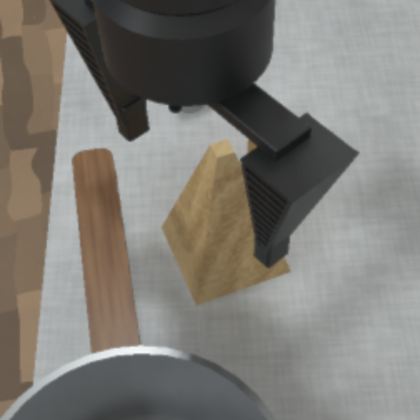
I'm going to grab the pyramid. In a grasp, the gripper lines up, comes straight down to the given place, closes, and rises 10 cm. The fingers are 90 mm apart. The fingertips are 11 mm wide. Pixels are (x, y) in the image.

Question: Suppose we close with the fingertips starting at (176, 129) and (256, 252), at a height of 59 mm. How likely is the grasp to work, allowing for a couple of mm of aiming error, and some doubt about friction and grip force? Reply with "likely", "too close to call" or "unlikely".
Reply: likely
